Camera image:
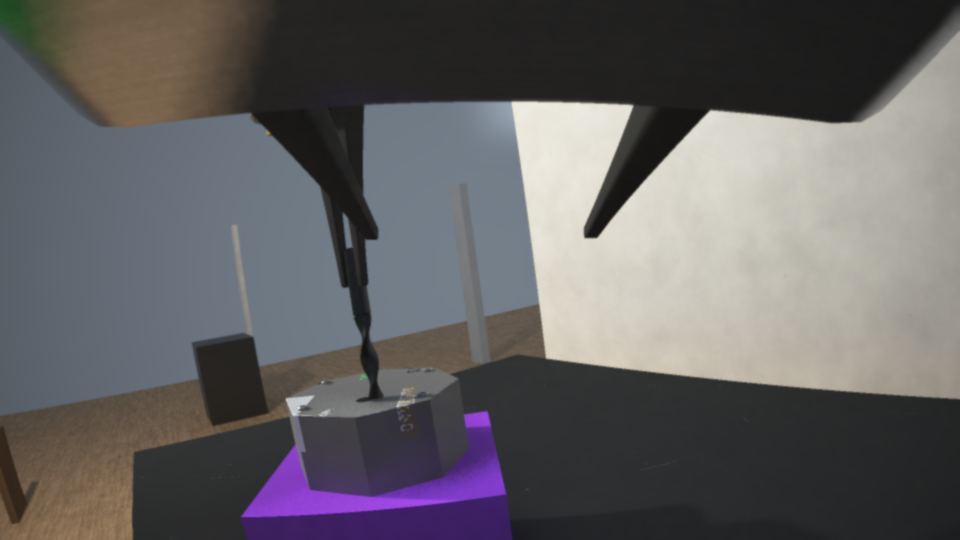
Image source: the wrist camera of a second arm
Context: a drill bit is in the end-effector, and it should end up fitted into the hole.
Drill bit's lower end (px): [376, 398]
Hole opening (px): [365, 399]
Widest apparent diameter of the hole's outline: 19 px
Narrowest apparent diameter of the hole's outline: 5 px
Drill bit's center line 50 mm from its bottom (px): [359, 297]
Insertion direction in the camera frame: [0.13, 0.99, 0.05]
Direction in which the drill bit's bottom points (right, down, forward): [0.17, 0.98, -0.10]
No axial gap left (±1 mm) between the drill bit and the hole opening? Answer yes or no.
Yes
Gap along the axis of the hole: 0.6 mm
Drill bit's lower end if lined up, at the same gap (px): [365, 398]
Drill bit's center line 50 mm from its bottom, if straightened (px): [359, 297]
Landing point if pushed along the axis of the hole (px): [376, 399]
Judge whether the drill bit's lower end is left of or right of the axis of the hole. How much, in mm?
Right, 5.5 mm
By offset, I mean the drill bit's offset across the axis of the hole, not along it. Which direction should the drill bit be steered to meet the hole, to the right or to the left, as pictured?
It should be steered to the left.
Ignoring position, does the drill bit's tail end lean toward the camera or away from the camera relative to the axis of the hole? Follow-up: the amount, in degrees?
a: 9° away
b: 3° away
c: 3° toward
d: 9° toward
a
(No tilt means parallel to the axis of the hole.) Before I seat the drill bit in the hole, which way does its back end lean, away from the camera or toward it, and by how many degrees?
Away from the camera, by 9 degrees.
